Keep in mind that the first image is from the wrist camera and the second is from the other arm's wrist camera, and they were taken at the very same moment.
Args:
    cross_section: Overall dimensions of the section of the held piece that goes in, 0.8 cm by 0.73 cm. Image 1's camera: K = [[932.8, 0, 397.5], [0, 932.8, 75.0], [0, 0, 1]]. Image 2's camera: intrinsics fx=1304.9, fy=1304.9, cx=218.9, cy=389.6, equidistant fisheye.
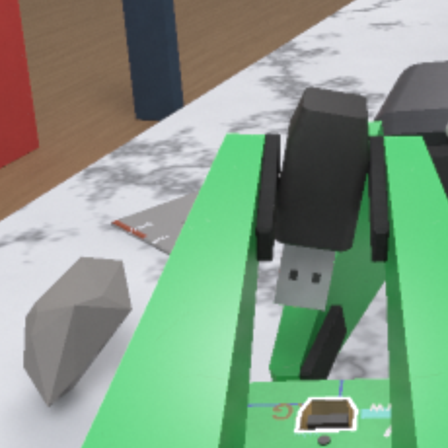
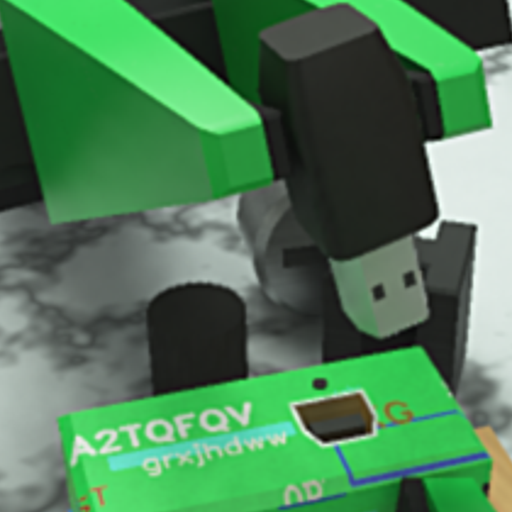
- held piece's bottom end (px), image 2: [390, 313]
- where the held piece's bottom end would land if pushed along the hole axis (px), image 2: [384, 442]
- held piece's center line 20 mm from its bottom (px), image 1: [320, 182]
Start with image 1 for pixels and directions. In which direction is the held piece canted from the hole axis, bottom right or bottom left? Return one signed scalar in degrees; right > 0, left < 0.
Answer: -12.4
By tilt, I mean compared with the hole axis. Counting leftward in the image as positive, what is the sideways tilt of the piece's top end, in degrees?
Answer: -12.4°
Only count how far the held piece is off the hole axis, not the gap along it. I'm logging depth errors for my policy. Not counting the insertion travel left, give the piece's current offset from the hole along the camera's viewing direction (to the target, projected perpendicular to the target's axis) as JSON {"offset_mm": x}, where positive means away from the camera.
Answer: {"offset_mm": 6.0}
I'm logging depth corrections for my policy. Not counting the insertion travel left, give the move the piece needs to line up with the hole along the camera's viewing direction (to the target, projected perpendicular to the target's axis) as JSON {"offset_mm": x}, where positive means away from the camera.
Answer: {"offset_mm": -6.0}
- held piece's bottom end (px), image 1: [300, 294]
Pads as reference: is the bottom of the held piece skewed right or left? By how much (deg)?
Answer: left, 8.5°
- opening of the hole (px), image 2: [337, 418]
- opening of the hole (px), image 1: [327, 414]
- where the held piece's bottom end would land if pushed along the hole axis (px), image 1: [307, 394]
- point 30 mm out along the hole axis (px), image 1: [316, 240]
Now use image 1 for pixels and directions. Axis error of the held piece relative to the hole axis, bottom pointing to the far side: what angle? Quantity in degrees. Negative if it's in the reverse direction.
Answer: 5.4
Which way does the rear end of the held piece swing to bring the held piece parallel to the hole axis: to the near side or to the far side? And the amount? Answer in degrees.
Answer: far side, 5.4°
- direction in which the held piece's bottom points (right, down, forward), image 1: [-0.19, 0.93, 0.32]
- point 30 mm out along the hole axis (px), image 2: [341, 196]
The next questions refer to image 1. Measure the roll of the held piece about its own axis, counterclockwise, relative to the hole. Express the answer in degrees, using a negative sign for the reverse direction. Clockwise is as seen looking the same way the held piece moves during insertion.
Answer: 3.4
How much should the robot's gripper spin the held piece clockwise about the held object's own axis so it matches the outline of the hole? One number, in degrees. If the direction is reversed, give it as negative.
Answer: 3.4
